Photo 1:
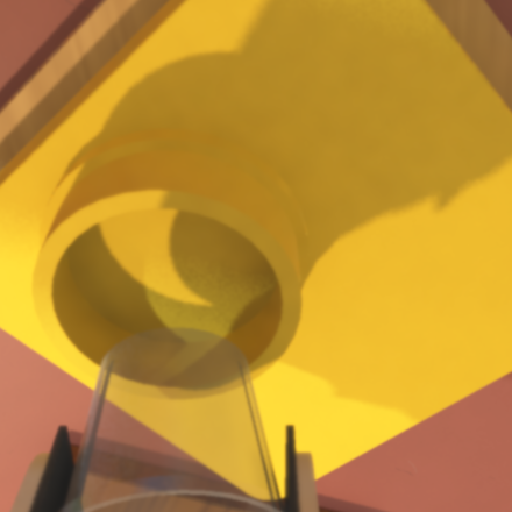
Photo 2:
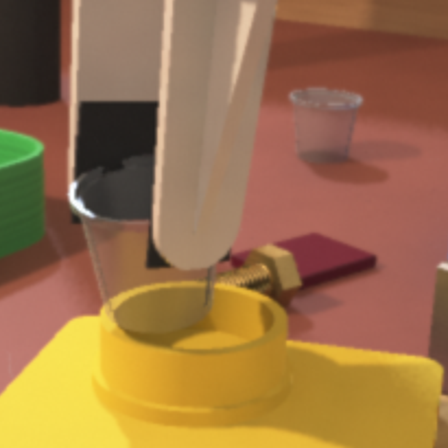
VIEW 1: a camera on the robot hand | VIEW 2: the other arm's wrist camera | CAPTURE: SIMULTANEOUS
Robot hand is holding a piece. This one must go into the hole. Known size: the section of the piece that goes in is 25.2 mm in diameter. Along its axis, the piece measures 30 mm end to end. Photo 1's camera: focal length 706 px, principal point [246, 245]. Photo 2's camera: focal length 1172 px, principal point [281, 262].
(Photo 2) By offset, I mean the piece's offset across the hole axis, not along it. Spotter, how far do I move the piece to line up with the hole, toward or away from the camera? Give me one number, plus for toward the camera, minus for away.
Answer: -6.5 mm
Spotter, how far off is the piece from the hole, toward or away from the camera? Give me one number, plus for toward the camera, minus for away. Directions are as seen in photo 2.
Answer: +6.5 mm
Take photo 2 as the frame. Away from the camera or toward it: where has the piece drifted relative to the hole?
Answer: Toward it
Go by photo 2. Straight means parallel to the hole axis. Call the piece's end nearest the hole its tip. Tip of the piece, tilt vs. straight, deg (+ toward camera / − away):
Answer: -9°
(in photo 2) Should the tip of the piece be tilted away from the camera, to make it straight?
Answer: No
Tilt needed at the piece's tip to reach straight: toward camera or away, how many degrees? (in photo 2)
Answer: Toward, 9°
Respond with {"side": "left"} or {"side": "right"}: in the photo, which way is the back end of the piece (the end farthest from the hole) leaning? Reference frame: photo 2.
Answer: {"side": "left"}
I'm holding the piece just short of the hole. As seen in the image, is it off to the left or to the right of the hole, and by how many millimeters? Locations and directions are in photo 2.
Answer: To the left, 8.3 mm
